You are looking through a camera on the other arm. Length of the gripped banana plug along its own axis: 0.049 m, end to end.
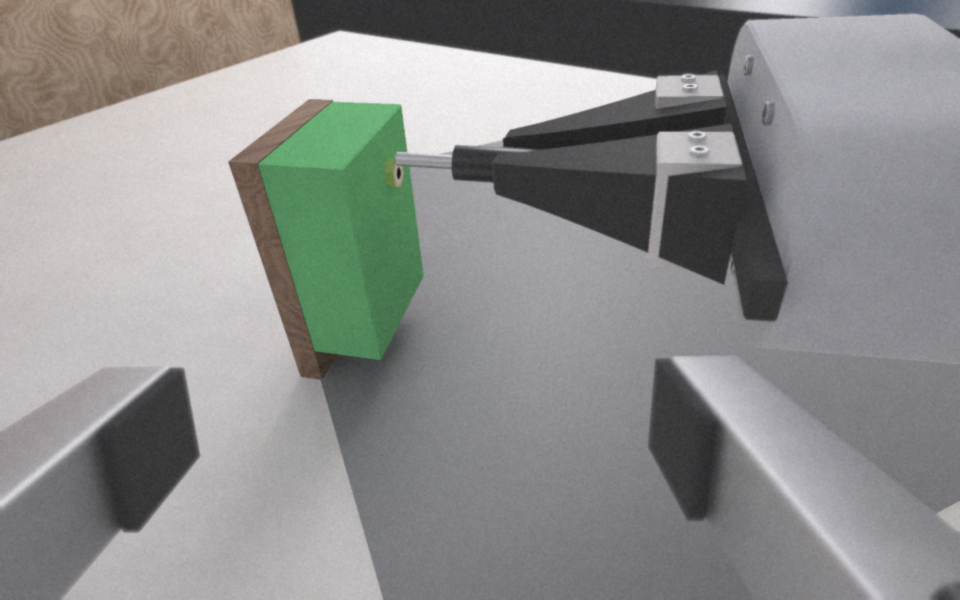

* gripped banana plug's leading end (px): (395, 158)
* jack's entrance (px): (398, 173)
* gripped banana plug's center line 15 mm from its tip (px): (445, 161)
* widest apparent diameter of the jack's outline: 12 px
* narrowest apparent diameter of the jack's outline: 4 px
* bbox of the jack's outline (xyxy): [396, 167, 400, 179]
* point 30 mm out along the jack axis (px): (482, 178)
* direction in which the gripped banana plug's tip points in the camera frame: [-0.98, -0.10, 0.16]
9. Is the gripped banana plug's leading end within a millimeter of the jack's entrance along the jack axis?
no
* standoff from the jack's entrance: 9.8 mm
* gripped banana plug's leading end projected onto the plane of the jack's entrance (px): (364, 157)
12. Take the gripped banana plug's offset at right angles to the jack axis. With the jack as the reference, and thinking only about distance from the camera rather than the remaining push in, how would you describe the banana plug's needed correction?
Further from the camera
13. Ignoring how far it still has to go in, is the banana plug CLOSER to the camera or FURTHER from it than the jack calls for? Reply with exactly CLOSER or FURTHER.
CLOSER
